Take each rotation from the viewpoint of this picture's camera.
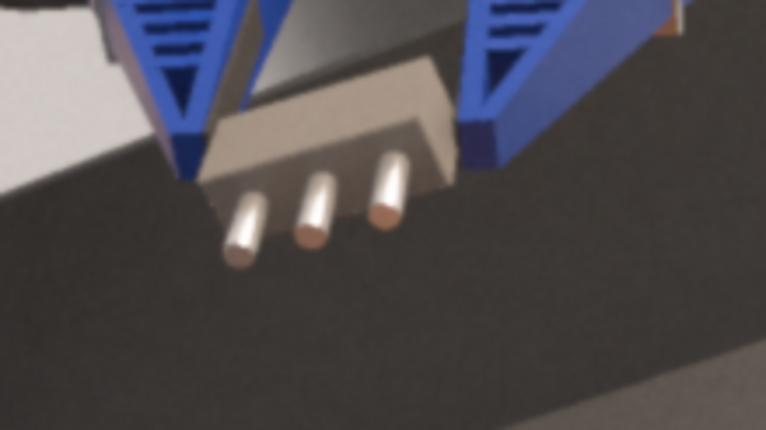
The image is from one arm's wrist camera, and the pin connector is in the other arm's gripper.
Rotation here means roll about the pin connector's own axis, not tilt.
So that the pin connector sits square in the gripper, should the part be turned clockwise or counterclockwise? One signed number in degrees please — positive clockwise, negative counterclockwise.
16
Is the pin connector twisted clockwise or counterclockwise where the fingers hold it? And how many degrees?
Counterclockwise, 16°
